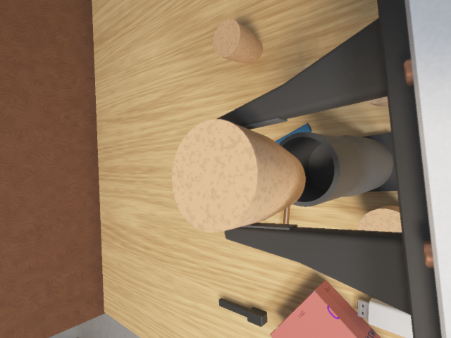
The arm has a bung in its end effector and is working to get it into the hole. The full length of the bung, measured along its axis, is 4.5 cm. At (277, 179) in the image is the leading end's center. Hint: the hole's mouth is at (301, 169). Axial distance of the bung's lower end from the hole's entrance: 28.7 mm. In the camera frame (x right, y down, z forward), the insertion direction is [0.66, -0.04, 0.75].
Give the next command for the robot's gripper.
Tilt the bung's rear end 5° toward the bottom of the picture and 3° to the far side, pivoting on its leading end. Move the bung 3.5 mm toward the top of the picture and 2.4 mm to the far side. Then slide it straight in.
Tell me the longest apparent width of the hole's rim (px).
65 px
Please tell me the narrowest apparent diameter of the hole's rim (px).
61 px
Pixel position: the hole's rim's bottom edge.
(305, 202)
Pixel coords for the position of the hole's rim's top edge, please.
(297, 137)
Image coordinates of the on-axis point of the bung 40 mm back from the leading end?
(219, 175)
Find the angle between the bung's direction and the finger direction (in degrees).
87°
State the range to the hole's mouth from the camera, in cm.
15.1 cm
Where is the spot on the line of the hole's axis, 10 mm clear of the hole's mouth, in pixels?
(292, 170)
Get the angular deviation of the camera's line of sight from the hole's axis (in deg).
26°
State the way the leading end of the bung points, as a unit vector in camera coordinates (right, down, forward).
[0.62, 0.06, 0.78]
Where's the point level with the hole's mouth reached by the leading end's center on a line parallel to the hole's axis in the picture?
(306, 175)
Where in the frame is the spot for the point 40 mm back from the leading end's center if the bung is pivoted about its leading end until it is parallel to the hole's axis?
(215, 187)
